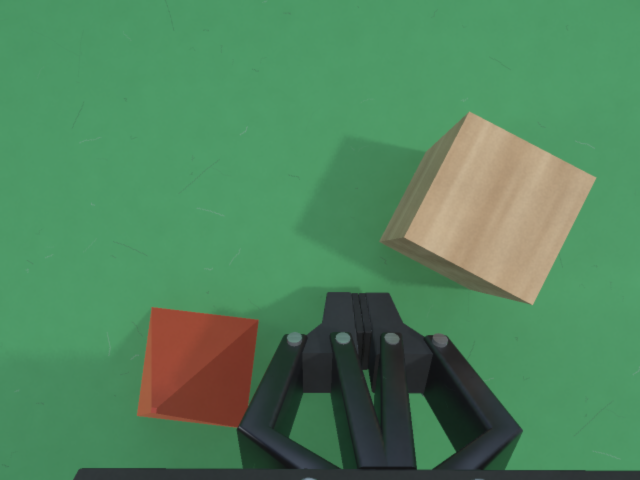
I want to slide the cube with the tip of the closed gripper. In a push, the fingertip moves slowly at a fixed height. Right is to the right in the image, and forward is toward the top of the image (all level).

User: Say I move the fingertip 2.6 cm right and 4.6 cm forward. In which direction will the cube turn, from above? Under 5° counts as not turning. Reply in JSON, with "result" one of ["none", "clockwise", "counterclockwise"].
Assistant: {"result": "clockwise"}

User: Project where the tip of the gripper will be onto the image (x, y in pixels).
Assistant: (421, 195)

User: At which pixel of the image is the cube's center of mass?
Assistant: (469, 214)

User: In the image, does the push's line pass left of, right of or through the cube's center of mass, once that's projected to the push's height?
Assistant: Left of it

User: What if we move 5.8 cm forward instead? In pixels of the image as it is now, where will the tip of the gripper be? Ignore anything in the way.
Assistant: (356, 165)
